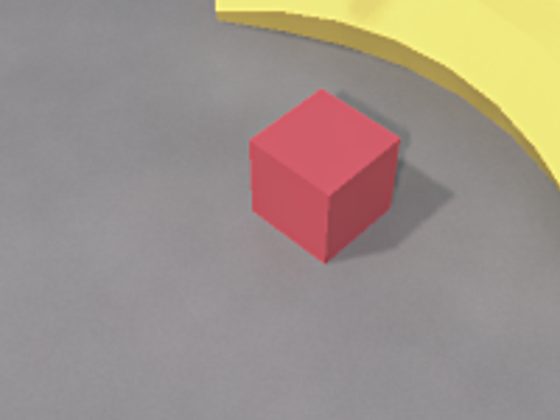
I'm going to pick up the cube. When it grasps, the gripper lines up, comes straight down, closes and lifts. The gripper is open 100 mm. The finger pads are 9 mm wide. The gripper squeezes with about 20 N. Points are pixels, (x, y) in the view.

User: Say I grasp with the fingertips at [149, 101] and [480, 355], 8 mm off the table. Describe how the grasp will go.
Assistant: It's held firmly, and lifts cleanly.
